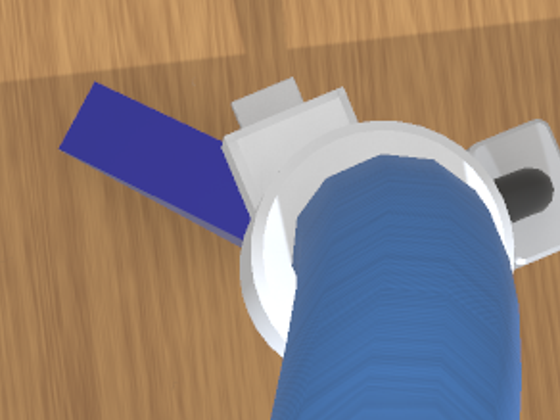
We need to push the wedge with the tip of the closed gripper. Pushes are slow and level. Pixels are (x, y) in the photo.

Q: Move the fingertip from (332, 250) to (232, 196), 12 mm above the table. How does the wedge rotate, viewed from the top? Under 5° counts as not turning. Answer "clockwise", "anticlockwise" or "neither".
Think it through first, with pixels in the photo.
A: In the photo, it goes mostly left.
The center of mass is at (195, 176).
The push's line passes through the center of mass.
Pushing left, through the center of mass, slides it with almost no turn.
Answer: neither
